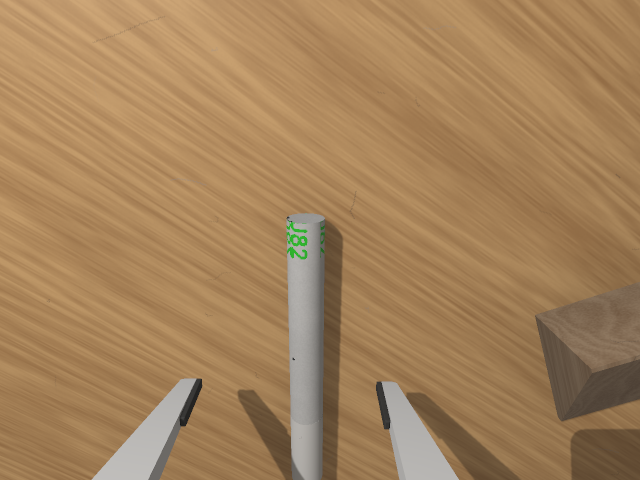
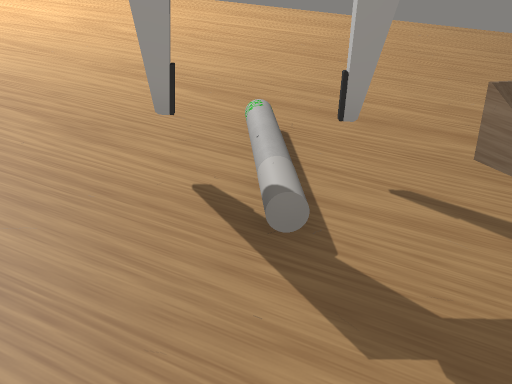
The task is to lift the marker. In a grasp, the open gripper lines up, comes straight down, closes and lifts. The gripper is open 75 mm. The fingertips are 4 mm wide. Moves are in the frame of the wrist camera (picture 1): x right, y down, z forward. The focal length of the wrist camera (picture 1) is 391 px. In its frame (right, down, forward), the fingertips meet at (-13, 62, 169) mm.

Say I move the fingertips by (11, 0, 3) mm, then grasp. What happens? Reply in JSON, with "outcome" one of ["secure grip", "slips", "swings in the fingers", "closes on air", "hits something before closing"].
{"outcome": "closes on air"}

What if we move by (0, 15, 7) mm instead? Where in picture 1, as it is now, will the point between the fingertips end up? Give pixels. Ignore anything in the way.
(290, 410)

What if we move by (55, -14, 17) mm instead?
(408, 340)

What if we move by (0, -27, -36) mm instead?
(281, 341)
